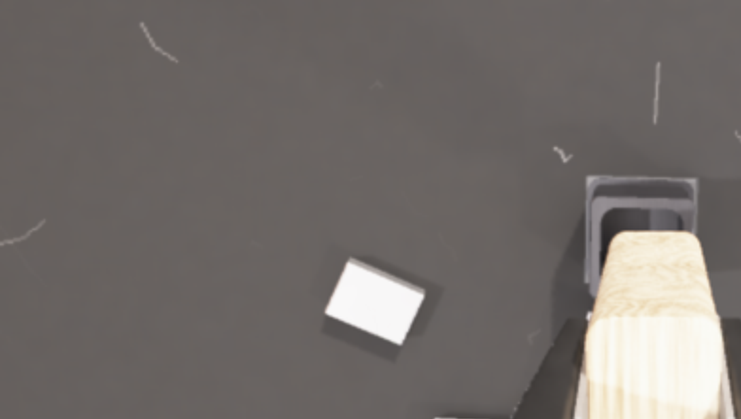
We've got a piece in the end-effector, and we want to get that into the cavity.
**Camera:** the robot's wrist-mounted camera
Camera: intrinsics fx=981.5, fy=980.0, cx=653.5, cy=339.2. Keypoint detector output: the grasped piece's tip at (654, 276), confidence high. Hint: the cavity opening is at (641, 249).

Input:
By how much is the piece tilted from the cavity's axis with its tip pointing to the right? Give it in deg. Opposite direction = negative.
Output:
2
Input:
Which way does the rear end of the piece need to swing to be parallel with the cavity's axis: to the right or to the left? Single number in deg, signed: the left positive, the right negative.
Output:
-2
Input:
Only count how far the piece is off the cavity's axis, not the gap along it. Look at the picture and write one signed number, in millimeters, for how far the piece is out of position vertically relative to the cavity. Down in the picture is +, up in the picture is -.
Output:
+1.0 mm
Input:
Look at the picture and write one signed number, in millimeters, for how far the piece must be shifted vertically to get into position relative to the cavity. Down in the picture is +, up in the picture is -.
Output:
-1.0 mm
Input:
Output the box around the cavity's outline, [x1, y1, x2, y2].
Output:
[598, 206, 684, 291]
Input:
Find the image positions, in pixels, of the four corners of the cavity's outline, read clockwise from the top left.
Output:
(600, 206), (684, 209), (680, 291), (598, 288)
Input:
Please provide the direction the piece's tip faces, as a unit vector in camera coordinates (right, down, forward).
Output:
[0.00, -0.27, 0.96]
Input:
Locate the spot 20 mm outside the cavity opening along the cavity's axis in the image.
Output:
(642, 262)
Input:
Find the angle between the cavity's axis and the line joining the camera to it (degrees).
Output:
10 deg
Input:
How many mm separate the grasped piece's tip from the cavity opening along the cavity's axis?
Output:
Unclear from nearly end-on: probably 9 to 39 mm. A side view would help.
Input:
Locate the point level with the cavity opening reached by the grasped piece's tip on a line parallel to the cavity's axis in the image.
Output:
(651, 252)
